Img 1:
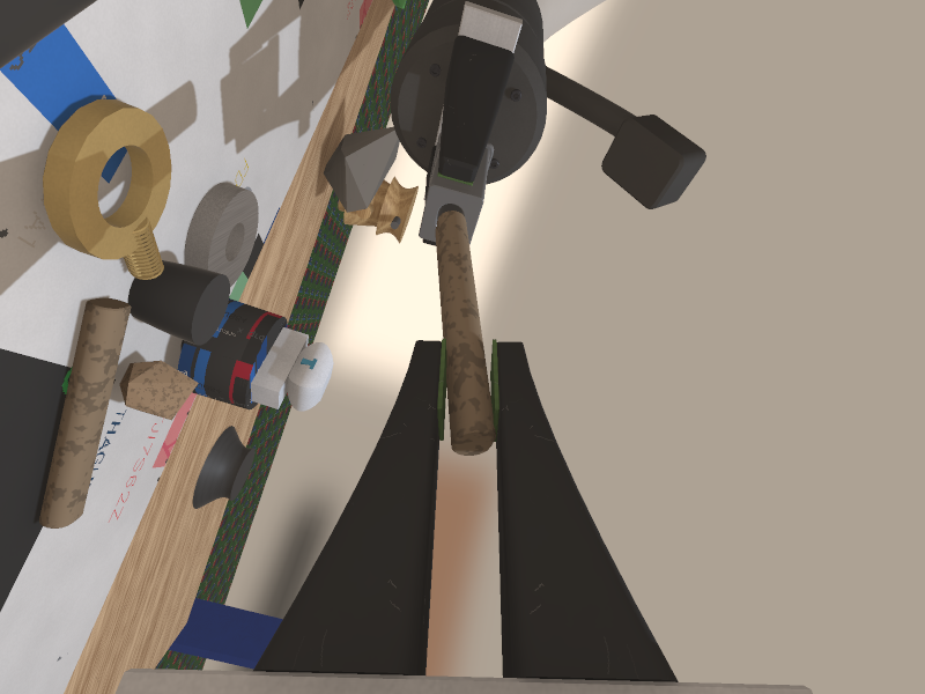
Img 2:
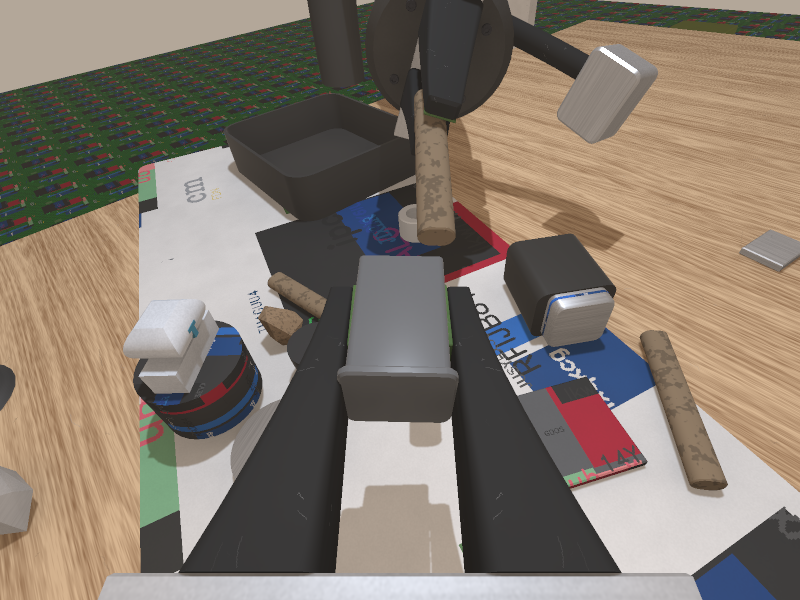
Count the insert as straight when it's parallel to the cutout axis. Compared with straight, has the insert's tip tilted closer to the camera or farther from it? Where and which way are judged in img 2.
Farther from the camera.

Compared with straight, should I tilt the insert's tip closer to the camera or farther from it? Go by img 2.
Closer to the camera.

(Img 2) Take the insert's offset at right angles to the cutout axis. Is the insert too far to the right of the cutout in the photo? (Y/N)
Y
